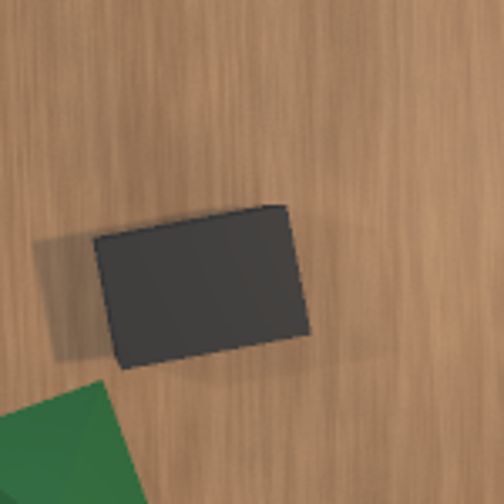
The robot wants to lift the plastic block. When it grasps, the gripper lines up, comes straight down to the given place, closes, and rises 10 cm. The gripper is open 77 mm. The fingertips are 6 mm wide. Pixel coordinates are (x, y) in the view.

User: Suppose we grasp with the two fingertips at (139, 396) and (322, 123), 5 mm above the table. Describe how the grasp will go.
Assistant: It's held firmly, and lifts cleanly.
